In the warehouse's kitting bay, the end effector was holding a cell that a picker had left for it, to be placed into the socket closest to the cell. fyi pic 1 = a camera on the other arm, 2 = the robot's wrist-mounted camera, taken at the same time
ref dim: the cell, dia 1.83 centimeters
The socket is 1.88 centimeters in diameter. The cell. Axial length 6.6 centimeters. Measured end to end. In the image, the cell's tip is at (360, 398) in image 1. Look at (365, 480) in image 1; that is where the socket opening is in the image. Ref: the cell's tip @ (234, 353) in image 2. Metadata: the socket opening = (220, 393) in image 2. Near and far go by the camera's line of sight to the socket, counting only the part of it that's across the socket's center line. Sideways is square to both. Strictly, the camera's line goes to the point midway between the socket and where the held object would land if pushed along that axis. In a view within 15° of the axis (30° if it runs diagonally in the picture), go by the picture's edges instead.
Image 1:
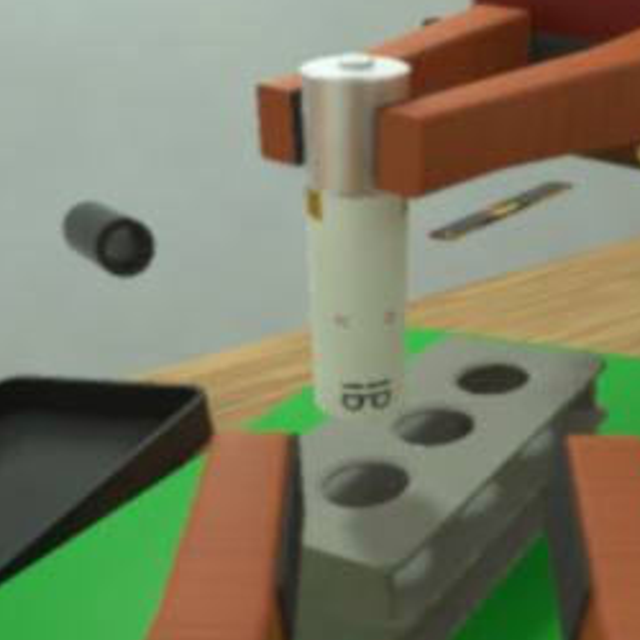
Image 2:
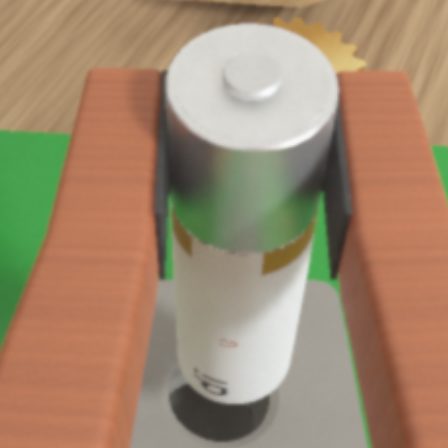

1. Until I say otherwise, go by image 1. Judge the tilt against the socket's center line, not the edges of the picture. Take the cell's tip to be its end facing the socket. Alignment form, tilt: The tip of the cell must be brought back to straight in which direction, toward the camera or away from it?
The tip must be brought back 6° toward the camera.
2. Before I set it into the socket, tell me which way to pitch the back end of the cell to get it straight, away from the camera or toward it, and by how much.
Away from the camera by 6°
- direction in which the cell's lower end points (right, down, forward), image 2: [-0.01, 0.73, 0.68]
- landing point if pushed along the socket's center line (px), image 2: (214, 398)
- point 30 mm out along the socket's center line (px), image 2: (254, 317)
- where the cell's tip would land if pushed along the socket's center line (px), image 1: (372, 479)
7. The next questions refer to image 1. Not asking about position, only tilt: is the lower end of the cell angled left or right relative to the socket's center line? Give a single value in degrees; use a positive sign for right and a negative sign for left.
-7
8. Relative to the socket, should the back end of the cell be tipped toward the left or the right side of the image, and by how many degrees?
Toward the left side, 7 degrees
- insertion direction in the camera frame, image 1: [0.12, 0.90, 0.41]
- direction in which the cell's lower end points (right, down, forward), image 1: [0.00, 0.86, 0.50]
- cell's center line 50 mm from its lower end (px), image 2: (246, 168)
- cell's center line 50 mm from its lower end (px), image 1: (356, 154)
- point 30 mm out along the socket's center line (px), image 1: (345, 350)
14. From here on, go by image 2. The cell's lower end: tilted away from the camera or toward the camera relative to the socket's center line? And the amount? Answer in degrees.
away, 4°
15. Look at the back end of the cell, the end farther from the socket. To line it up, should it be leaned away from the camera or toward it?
Away
